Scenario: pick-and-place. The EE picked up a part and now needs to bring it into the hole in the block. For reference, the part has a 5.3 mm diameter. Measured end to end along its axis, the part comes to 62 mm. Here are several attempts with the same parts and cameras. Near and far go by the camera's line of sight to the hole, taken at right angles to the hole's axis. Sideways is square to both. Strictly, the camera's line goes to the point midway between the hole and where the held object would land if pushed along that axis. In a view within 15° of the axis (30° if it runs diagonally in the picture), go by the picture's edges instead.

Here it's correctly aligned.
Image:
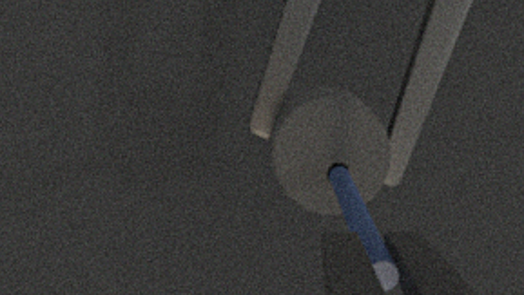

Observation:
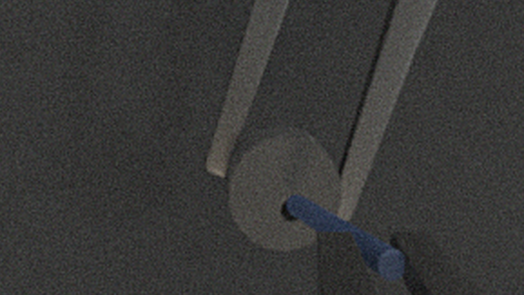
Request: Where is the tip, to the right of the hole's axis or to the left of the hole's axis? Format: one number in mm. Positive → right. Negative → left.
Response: 2
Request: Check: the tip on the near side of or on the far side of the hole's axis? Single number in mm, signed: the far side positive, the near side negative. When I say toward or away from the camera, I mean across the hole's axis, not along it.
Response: -4
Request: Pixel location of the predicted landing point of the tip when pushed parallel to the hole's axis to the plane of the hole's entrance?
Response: (292, 193)

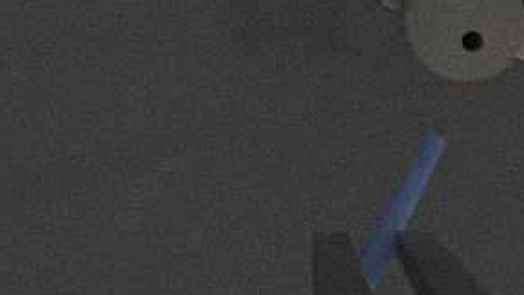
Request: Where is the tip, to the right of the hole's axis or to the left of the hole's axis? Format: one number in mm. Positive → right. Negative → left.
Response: -11
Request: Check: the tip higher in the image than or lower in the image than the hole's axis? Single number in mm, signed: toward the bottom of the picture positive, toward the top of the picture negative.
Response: 24
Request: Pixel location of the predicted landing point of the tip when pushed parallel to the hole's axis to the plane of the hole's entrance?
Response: (427, 129)

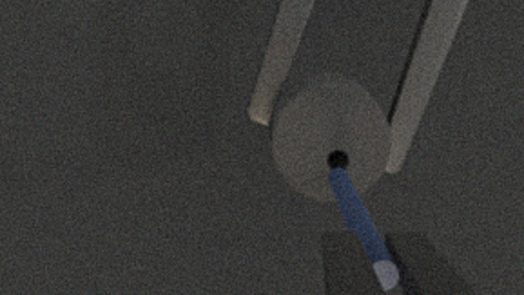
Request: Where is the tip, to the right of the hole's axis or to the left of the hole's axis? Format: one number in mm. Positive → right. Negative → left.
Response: -2
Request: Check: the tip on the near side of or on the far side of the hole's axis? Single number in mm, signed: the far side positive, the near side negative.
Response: 4
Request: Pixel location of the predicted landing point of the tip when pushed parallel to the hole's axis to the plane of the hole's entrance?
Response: (338, 177)

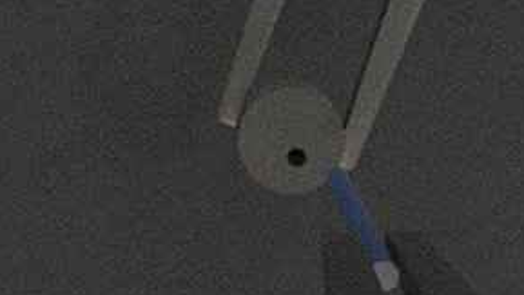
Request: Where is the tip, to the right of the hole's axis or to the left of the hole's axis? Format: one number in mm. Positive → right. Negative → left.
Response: 9
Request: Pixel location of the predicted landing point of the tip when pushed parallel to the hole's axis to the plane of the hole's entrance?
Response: (327, 155)

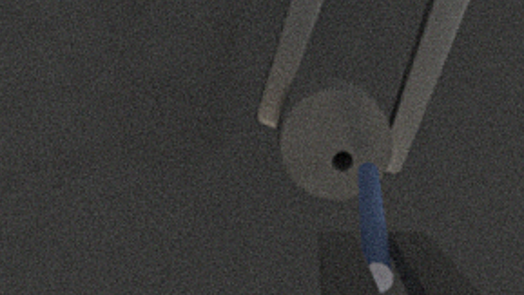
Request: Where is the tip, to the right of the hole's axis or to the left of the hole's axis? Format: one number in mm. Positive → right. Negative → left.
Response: 5
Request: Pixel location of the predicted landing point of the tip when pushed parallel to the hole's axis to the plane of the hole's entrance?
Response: (361, 159)

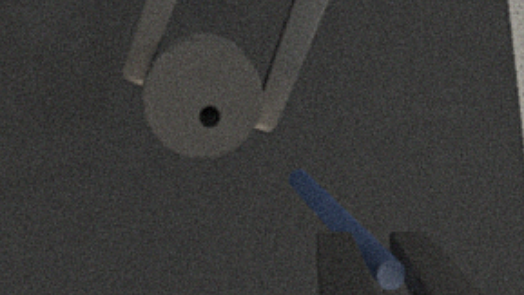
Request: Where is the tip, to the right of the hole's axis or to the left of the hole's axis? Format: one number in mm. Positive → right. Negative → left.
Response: 23
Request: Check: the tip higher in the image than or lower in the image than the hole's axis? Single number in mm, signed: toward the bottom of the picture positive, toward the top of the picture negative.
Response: 16
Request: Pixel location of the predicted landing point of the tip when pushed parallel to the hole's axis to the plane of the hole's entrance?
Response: (296, 175)

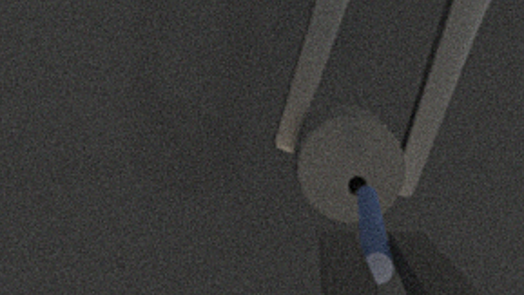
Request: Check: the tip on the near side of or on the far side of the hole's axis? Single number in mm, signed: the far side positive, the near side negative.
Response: -3
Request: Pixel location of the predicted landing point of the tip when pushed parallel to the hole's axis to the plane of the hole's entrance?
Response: (355, 174)
